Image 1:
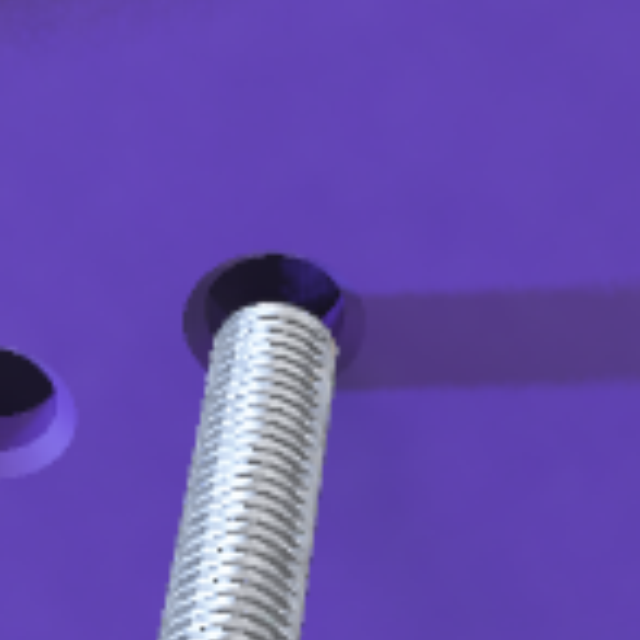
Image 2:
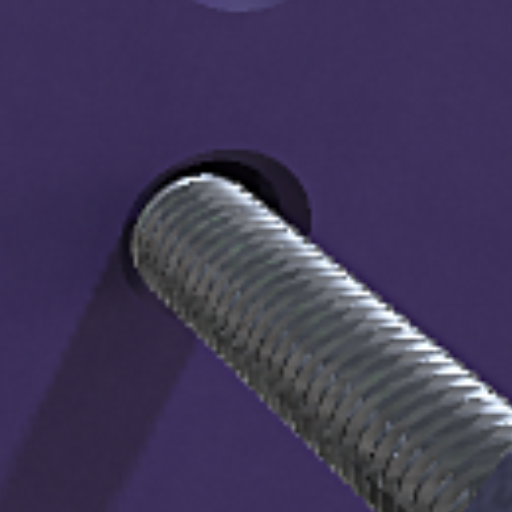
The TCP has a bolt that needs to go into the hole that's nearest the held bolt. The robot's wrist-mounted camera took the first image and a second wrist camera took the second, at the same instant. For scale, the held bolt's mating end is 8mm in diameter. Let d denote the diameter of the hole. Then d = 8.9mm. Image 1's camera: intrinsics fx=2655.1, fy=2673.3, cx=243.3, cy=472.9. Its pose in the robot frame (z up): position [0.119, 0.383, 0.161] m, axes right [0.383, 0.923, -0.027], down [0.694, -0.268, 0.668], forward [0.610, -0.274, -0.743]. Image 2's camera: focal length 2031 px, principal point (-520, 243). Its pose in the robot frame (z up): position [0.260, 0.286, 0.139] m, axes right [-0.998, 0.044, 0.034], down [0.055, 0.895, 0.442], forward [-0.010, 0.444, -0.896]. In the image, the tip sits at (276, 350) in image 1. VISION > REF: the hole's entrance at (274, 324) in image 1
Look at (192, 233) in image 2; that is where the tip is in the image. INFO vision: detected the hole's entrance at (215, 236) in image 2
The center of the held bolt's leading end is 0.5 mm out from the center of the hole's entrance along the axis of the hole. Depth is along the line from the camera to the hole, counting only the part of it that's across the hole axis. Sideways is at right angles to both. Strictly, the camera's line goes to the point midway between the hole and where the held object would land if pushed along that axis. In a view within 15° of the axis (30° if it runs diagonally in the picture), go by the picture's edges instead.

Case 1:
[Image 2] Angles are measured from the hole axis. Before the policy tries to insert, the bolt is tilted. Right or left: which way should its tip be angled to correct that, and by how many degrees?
Right, 5 degrees
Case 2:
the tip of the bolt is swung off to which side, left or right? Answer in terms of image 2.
left
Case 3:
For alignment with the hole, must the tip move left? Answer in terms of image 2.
No
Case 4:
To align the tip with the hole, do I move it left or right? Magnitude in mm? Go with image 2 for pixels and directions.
Right, 1 mm
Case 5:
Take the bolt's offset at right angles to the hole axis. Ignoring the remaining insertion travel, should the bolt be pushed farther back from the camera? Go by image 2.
Yes.
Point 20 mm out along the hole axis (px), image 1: (268, 545)
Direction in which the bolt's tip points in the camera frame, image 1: [0.11, -0.63, 0.77]
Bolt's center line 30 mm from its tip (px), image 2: (468, 482)
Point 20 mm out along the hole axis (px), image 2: (354, 408)
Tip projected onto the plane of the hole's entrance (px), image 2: (189, 229)
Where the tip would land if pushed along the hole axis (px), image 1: (276, 345)
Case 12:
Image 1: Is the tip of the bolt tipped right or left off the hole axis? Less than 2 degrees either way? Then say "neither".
Right
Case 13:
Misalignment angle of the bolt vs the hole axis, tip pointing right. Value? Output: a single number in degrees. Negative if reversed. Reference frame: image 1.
+5
